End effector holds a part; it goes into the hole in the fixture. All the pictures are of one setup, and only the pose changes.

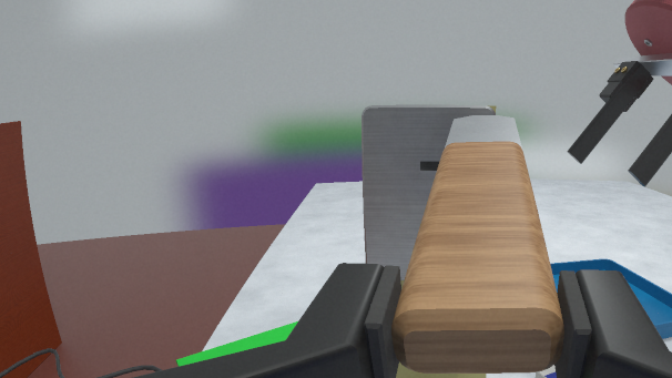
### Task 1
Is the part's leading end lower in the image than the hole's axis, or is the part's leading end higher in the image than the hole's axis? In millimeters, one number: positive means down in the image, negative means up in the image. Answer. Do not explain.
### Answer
-22.6
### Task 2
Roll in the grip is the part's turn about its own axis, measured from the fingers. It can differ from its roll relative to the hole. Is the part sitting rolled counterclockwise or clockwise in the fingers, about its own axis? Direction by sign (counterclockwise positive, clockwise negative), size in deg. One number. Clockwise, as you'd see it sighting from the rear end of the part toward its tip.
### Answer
3
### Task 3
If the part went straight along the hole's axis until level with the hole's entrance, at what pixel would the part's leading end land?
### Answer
[484, 115]

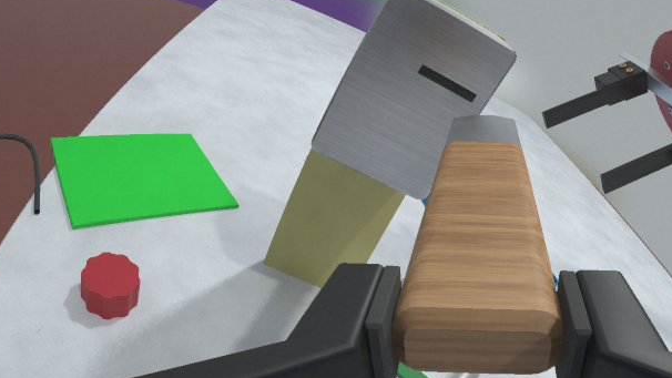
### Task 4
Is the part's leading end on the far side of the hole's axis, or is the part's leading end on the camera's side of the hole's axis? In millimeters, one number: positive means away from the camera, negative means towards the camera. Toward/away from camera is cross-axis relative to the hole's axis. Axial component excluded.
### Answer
15.6
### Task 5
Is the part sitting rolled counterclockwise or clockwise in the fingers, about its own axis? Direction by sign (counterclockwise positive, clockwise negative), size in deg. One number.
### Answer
0
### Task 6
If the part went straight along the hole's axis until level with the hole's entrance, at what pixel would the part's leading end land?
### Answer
[481, 109]

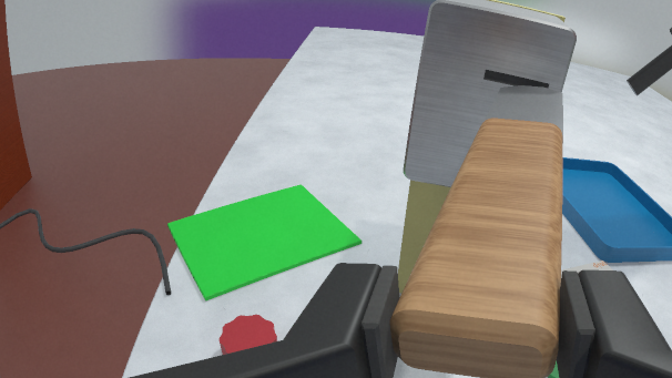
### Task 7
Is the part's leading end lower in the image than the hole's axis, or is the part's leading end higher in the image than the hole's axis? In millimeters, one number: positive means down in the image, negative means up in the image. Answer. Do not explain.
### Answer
1.1
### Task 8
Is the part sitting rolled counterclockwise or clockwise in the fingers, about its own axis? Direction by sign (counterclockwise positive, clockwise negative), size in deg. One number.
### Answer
0
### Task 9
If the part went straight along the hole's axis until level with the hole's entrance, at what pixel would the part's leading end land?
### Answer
[531, 84]

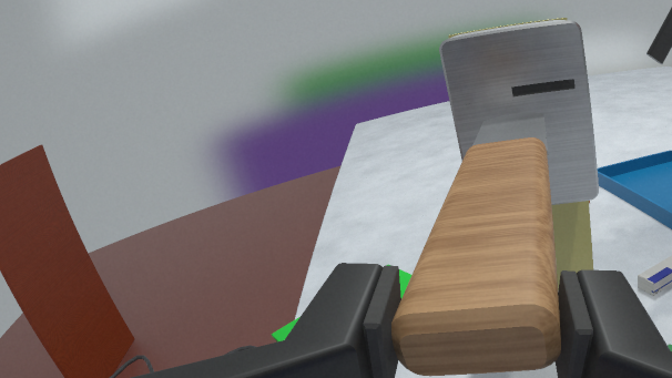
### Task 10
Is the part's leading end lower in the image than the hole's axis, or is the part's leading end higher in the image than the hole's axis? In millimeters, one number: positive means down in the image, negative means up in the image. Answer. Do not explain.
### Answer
10.5
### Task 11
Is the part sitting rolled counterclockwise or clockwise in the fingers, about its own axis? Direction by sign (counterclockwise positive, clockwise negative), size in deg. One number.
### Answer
12
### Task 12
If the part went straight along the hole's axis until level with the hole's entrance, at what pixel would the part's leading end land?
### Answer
[514, 110]

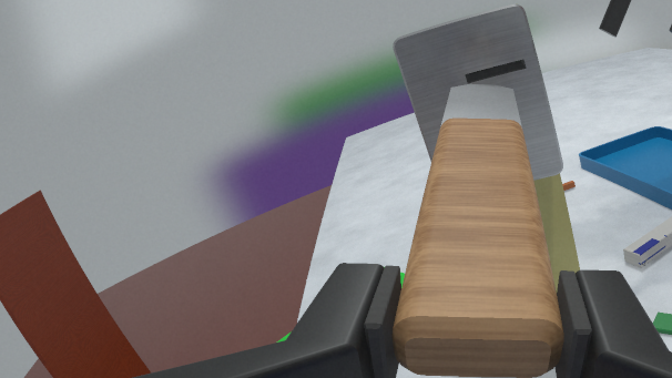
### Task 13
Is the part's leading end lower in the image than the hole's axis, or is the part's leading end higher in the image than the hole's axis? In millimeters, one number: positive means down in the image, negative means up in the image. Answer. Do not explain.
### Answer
3.6
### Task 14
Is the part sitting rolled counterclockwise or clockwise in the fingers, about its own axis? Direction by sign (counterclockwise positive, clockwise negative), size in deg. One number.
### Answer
0
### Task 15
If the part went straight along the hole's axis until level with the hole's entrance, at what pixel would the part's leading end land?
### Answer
[482, 79]
